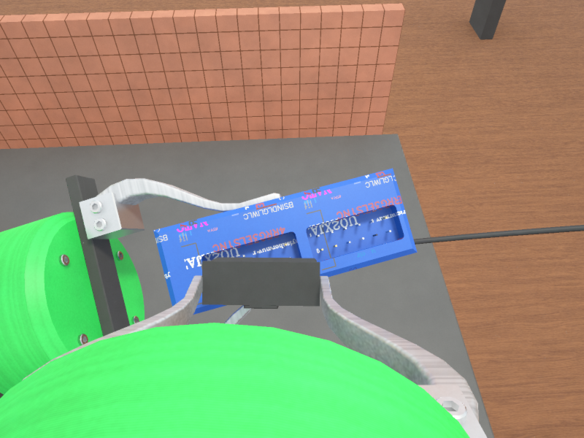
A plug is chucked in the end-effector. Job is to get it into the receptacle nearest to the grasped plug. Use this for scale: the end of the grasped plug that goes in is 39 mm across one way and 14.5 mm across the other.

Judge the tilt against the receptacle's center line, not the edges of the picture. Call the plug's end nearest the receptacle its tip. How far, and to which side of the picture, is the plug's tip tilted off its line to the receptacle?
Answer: 6° to the right
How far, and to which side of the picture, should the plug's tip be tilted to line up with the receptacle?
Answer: 6° to the left
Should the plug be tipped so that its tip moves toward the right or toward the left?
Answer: Its tip should move toward the left.
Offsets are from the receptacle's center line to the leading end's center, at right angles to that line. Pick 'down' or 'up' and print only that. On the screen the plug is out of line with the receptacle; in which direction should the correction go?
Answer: up
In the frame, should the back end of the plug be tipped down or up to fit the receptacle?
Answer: up
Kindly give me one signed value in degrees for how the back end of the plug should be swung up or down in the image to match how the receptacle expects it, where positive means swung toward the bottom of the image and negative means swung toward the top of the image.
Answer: -7°
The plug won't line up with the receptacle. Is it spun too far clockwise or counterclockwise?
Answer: It's spun 15° too far clockwise.
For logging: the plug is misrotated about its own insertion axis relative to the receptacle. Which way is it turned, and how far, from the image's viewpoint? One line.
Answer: clockwise 15 degrees
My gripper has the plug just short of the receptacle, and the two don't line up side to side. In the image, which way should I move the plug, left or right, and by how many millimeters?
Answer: Left, 5.2 mm
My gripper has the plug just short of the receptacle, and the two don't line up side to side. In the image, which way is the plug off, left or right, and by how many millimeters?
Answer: Right, 5.2 mm
